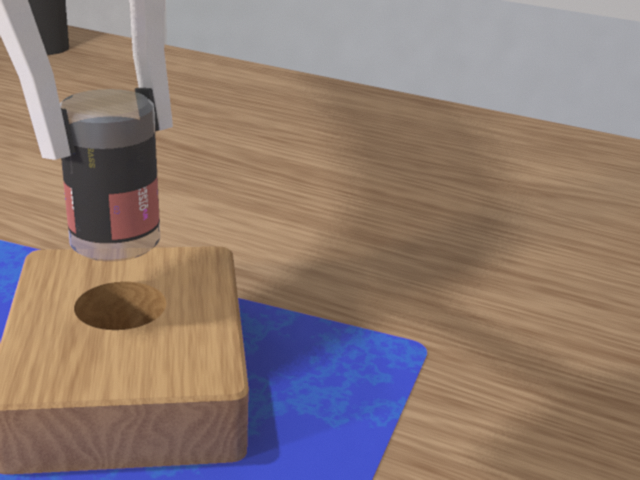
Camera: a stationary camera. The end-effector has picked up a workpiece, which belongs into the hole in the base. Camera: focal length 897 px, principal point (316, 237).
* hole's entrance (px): (120, 304)
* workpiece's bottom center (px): (115, 243)
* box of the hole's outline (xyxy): [73, 281, 165, 330]
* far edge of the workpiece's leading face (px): (114, 226)
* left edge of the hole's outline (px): (73, 308)
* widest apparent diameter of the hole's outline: 92 px
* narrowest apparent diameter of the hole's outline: 48 px
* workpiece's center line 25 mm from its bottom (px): (111, 184)
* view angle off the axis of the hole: 58 degrees
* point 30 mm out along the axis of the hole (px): (116, 240)
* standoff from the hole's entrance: 28.6 mm
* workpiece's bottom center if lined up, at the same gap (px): (116, 243)
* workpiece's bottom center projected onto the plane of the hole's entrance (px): (119, 304)

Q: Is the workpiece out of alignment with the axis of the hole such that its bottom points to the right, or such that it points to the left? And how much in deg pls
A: 1 degree right

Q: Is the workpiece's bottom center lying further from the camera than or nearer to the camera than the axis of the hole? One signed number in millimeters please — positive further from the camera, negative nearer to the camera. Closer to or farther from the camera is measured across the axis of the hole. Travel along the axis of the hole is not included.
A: +0.5
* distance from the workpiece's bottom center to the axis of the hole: 0.7 mm
